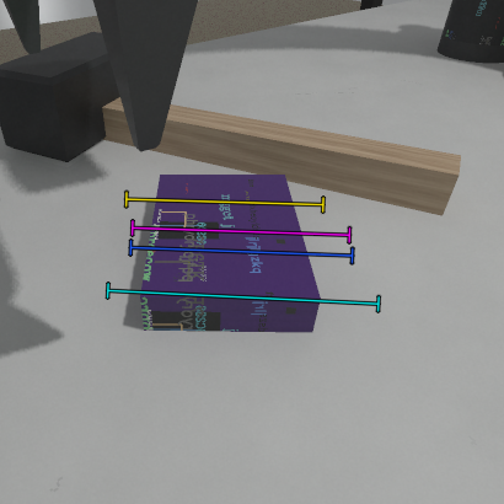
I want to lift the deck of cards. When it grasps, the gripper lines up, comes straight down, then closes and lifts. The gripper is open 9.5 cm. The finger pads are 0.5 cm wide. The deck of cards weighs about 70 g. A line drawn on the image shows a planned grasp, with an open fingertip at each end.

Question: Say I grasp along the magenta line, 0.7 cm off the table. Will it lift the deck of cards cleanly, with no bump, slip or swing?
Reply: Yes.
